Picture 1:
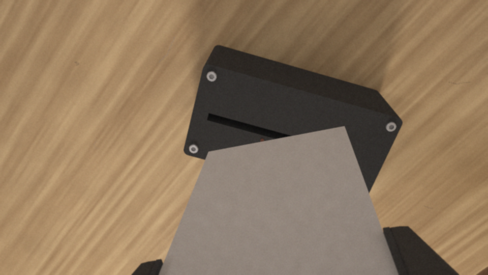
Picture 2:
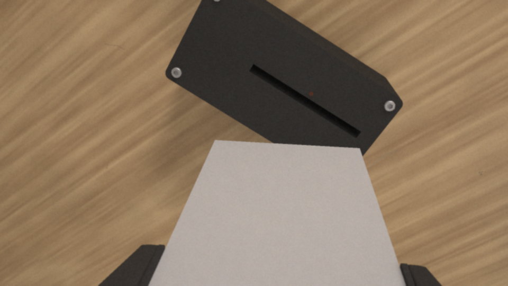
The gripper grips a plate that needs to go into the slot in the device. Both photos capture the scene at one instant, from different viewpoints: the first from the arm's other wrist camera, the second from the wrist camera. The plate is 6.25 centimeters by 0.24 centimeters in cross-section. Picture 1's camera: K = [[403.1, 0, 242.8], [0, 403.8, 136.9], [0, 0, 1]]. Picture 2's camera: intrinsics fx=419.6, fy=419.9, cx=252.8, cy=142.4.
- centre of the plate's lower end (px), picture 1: (274, 141)
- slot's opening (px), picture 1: (264, 132)
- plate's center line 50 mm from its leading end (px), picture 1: (271, 201)
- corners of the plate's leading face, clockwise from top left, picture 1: (209, 151), (343, 126), (344, 131), (210, 156)
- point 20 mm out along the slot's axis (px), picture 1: (264, 148)
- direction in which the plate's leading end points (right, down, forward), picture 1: [0.09, -0.40, 0.91]
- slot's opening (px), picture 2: (305, 101)
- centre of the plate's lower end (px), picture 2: (286, 146)
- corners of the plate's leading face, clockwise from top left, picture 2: (215, 139), (358, 148), (358, 153), (215, 145)
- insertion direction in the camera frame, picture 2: [0.13, -0.37, 0.92]
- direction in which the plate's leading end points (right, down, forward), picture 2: [0.09, -0.40, 0.91]
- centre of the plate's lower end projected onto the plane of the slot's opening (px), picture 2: (290, 119)
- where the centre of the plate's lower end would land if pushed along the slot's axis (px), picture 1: (273, 112)
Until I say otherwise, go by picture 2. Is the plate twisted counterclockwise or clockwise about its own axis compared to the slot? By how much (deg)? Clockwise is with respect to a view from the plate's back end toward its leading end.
counterclockwise, 29°
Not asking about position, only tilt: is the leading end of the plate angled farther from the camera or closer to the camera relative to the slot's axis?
closer
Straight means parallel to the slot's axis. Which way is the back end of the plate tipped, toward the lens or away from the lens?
Away from the lens
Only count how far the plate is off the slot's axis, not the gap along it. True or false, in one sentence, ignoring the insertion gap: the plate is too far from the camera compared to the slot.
True, it is too far from the camera.
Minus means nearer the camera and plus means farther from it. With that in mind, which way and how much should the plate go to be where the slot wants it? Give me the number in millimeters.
-10.5 mm
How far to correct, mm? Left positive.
-6.4 mm
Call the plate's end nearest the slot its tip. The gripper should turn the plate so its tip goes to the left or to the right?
So the tip goes to the right.
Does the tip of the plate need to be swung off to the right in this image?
Yes.
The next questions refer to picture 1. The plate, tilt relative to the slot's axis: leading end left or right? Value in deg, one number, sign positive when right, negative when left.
3
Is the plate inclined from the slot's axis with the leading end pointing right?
yes
